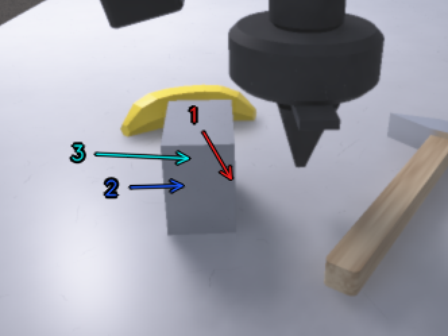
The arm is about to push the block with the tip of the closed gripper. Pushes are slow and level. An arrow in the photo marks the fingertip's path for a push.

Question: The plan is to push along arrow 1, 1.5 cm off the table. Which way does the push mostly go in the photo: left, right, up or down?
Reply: down

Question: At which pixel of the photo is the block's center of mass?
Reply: (200, 164)

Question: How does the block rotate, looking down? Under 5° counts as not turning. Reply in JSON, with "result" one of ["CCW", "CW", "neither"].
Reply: {"result": "CW"}
